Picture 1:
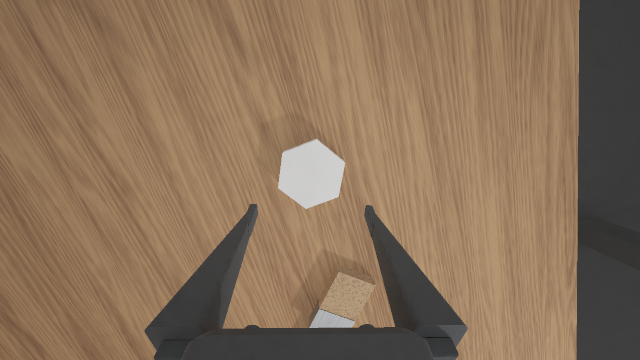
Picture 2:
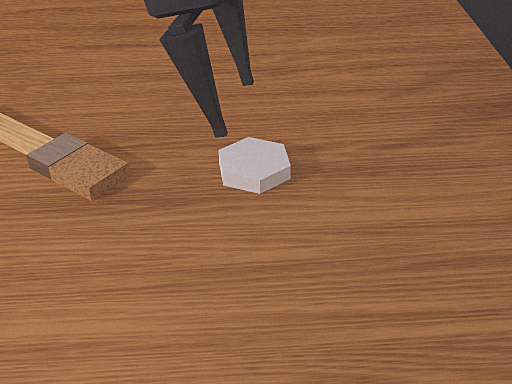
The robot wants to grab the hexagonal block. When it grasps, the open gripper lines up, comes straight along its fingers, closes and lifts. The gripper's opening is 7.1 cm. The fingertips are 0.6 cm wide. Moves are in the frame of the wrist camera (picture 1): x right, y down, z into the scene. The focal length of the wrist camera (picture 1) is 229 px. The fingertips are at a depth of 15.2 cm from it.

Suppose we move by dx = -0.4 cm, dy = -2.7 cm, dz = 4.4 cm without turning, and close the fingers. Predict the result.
It's held firmly, and lifts cleanly.

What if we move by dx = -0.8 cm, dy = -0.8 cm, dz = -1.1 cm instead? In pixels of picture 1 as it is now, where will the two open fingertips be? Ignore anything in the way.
[239, 198] and [354, 199]

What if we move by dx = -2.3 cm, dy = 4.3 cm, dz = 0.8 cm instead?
[228, 269] and [330, 269]
